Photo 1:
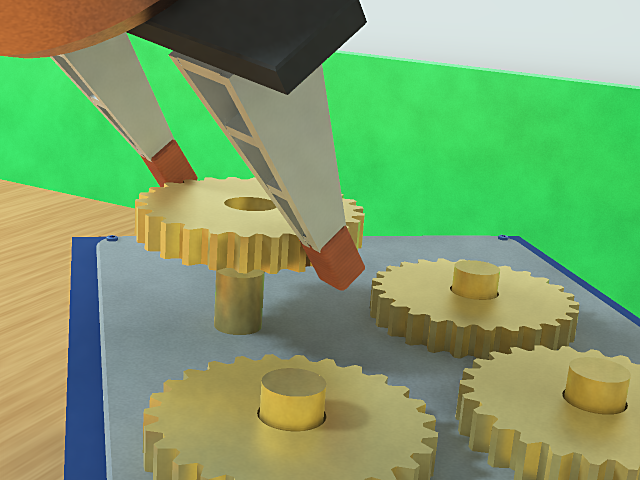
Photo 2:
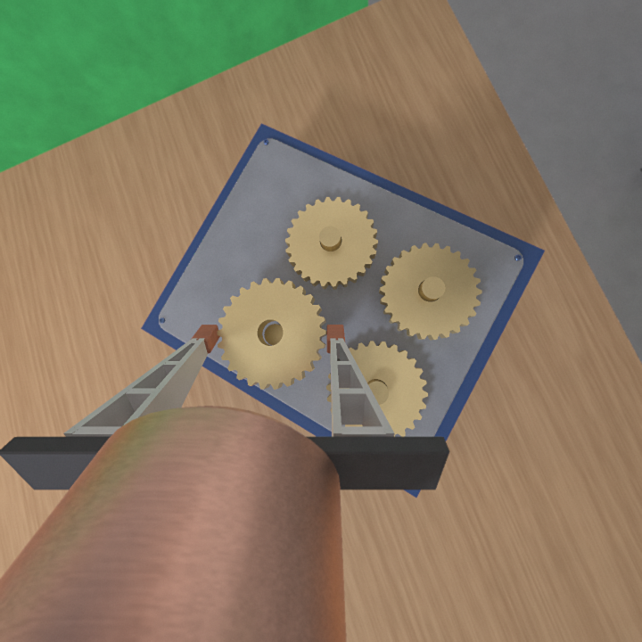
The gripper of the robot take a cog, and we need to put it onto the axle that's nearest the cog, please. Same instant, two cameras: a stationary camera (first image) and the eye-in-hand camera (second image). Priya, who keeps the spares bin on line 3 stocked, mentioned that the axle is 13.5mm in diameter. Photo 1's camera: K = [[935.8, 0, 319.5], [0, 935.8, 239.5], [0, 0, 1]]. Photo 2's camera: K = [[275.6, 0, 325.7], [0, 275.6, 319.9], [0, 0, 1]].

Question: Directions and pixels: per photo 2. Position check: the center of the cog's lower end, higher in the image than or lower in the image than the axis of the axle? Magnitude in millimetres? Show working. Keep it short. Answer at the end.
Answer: Leading end at (274, 333), axle at (274, 334)
Gap along the axis ≈ 10.6 mm
Pushed straight on, it lands at (279, 334)
Its miss has a component of 1.0 px toward the top of the picture
Scale that way ≈ 1.62 px/mm
Offset = 1.0 / 1.62 = 0.6 mm
Final answer: 0.6 mm higher

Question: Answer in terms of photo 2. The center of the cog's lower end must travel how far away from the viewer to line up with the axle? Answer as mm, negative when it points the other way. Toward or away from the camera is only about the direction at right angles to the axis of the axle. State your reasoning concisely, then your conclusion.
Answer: Photo 2: leading end at (274, 333), axle at (274, 334)
Photo 1: leading end at (249, 236), axle at (240, 269)
Let g be the gap along the axis, d the offset away from photo 2's camera, and s the offset downward in photo 2
s ≈ -0.6 mm
In photo 2 it looks 0.0 mm out along the axis: 0.28 g + 0.96 d + 0.01 s = 0.0
In photo 1 it looks 9.2 mm out along the axis: 0.95 g + 0.29 d - 0.15 s = 9.2
Solving: g = 10.5 mm, d = -3.1 mm
Final answer: 3.1
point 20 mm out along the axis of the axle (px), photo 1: (243, 200)
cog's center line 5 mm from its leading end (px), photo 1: (250, 218)
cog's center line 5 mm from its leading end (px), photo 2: (272, 333)
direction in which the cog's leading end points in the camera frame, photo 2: [0.10, 0.10, 0.99]
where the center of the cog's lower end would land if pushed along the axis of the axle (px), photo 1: (247, 273)

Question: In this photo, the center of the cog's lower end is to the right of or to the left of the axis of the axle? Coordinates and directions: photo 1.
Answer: right

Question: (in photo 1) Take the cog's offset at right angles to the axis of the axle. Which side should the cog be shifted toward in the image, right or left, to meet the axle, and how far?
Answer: Left, 2.0 mm
